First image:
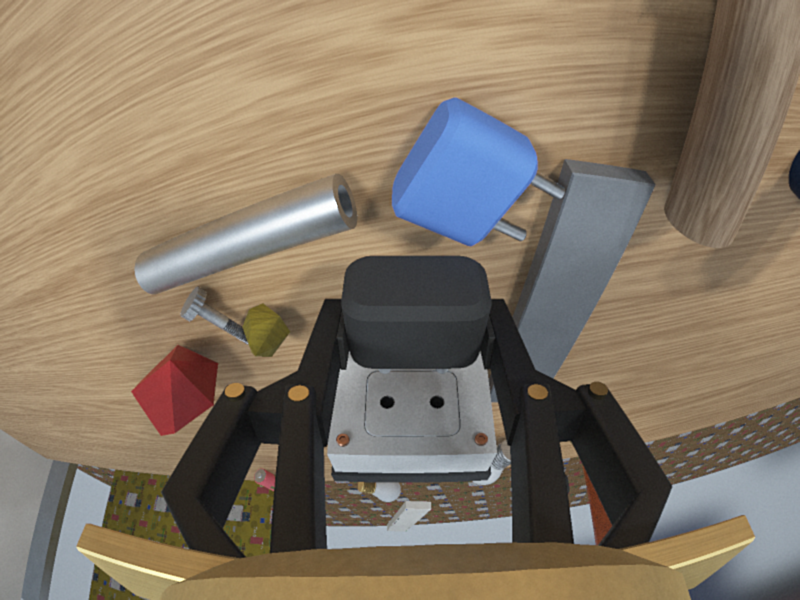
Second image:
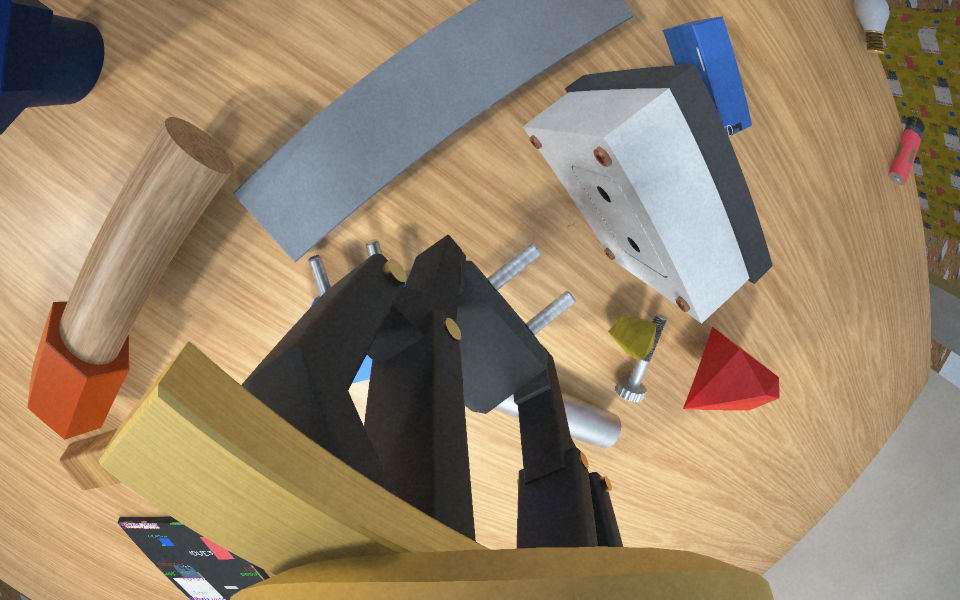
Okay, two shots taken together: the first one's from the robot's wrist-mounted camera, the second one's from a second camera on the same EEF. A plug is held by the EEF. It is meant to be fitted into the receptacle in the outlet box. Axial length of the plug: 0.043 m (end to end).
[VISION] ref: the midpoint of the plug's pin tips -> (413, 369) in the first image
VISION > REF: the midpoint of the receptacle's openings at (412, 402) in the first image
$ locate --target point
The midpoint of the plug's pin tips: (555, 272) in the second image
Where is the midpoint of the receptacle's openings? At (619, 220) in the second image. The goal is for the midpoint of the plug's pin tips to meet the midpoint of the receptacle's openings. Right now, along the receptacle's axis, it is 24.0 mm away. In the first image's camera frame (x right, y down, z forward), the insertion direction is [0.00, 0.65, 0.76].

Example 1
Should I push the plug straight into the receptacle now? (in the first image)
Yes. It's lined up and straight, so guide it straight in.
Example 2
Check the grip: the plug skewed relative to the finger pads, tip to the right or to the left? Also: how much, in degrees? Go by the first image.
0°
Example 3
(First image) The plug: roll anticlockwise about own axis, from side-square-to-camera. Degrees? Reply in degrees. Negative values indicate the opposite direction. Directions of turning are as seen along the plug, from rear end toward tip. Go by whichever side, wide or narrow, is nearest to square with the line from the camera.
3
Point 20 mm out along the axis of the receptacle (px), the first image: (413, 375)
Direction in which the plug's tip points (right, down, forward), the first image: [0.00, 0.65, 0.76]
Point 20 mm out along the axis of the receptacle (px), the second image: (566, 263)
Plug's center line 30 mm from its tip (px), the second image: (472, 339)
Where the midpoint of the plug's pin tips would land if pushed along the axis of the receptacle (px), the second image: (619, 220)
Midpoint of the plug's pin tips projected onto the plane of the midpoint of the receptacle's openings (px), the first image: (412, 401)
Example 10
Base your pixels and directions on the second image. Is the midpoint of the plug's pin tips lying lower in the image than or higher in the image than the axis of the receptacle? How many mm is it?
0 mm
